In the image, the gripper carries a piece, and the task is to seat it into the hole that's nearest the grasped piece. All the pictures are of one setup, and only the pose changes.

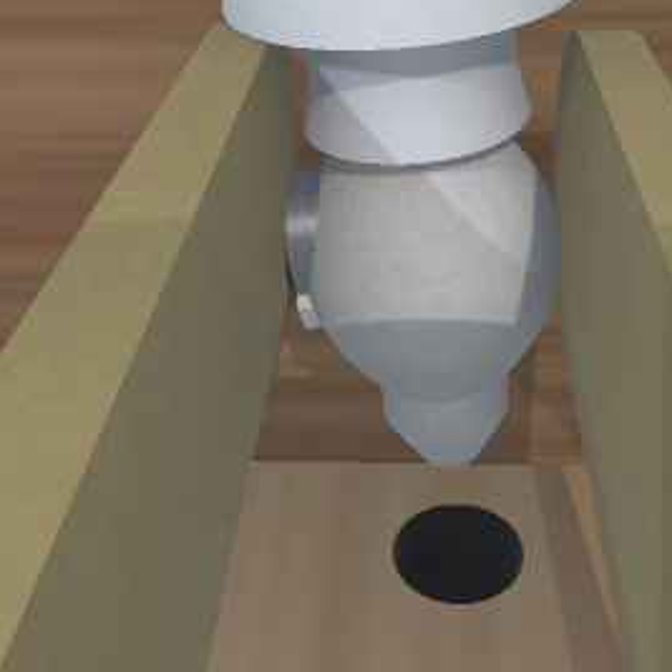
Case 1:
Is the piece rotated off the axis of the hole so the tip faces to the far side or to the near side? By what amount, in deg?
4 degrees to the near side

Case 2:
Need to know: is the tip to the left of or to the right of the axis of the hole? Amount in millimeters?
0.9 mm left
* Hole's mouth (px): (458, 551)
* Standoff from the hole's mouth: 10.3 mm

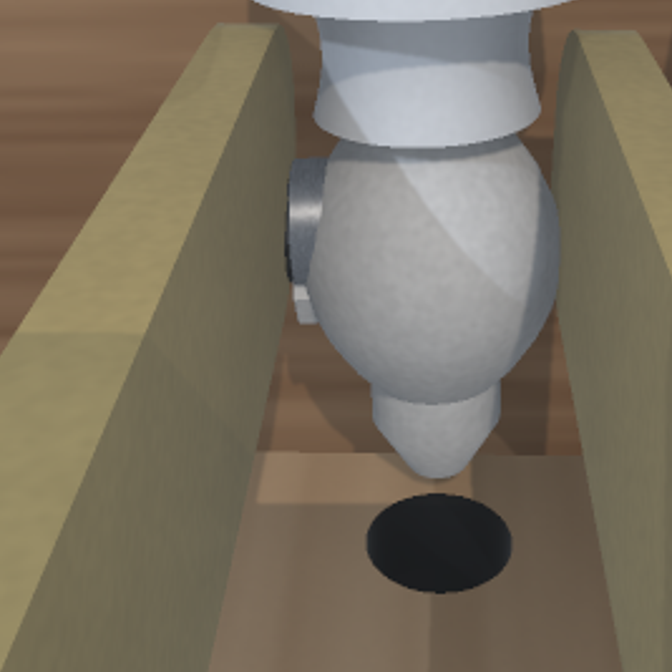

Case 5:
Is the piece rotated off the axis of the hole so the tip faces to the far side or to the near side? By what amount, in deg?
2 degrees to the near side

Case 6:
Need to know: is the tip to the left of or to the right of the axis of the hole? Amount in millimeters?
0.2 mm left
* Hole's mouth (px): (439, 540)
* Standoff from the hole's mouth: 2.6 mm

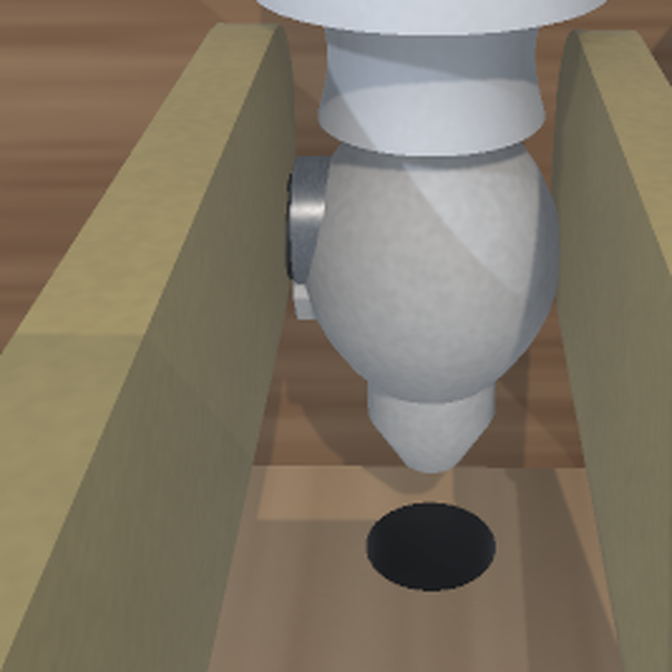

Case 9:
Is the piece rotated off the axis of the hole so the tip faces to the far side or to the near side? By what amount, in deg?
0 degrees

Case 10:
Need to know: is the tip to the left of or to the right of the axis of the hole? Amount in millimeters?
0.1 mm left
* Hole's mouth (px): (430, 544)
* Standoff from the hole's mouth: 10.7 mm

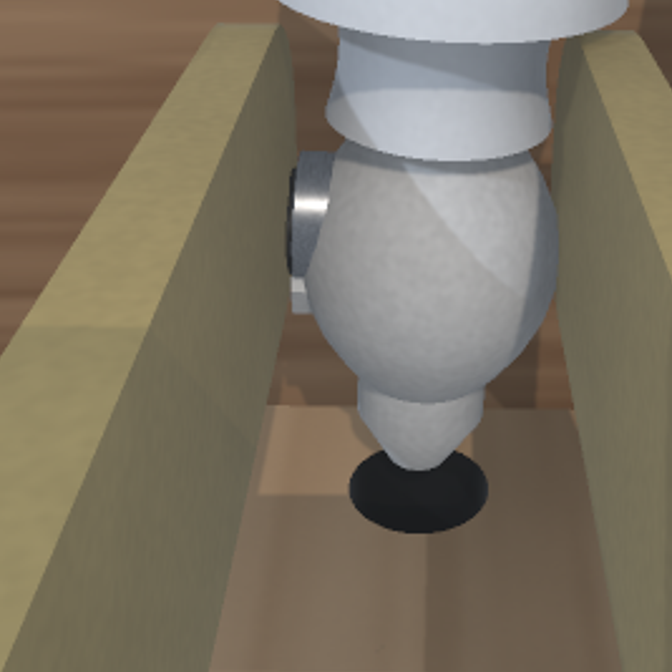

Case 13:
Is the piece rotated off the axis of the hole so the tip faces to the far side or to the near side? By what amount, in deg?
0 degrees

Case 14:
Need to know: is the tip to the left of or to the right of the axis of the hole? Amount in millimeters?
0.2 mm left
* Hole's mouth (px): (418, 486)
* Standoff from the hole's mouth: 1.4 mm
